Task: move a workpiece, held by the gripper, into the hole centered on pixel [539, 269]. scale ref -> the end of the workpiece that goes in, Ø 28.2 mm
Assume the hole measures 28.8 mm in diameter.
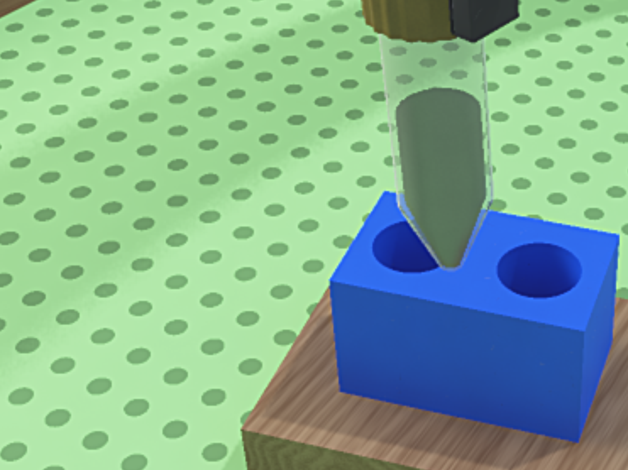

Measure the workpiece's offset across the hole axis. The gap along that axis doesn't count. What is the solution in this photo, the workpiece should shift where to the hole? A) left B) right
B

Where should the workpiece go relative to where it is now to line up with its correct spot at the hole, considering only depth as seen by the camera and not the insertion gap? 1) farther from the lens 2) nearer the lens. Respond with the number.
1

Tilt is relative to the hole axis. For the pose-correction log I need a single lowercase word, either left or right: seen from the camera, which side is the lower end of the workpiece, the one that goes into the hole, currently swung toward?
right

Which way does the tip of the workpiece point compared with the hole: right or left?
Right
